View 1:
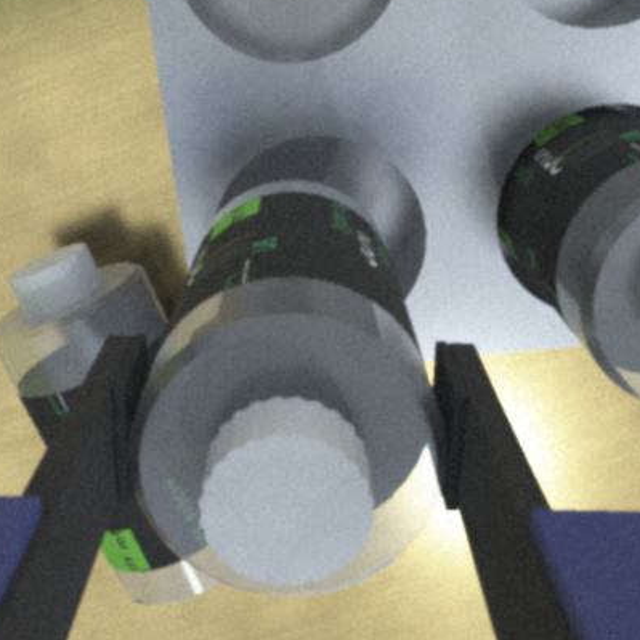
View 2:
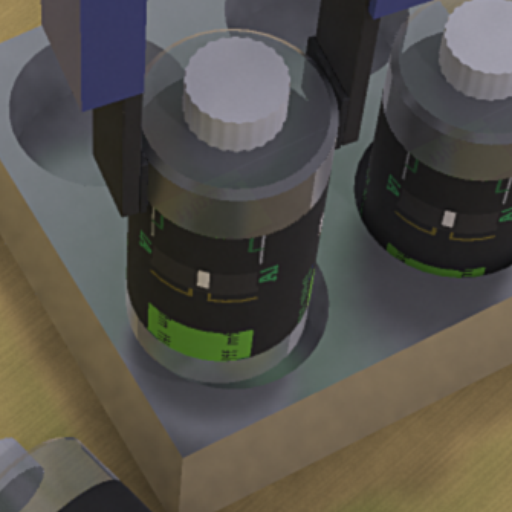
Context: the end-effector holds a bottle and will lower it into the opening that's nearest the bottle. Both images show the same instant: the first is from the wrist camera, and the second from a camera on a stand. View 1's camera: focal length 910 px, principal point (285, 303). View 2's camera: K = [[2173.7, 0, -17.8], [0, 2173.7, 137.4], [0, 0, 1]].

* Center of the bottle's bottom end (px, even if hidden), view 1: (293, 274)
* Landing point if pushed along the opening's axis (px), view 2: (214, 323)
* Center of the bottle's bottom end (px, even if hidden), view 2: (216, 305)
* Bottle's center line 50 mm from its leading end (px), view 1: (290, 350)
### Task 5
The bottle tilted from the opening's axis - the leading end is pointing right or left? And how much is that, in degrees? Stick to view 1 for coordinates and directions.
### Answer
0°
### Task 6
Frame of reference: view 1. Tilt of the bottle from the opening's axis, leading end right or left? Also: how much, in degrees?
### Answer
0°
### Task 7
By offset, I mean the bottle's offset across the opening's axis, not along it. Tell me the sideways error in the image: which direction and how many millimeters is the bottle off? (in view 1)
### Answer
Left, 6.9 mm
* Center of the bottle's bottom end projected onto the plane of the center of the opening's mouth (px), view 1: (293, 262)
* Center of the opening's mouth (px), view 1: (319, 242)
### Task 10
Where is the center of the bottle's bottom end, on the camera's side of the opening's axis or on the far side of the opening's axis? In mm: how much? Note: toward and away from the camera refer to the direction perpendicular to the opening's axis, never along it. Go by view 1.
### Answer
Far side, 5.4 mm
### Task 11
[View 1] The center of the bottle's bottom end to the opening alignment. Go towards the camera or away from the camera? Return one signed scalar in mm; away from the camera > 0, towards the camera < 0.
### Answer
-5.4
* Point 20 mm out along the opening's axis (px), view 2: (232, 264)
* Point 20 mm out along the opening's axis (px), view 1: (320, 265)
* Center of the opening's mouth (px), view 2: (228, 299)
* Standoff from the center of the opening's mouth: 10.4 mm
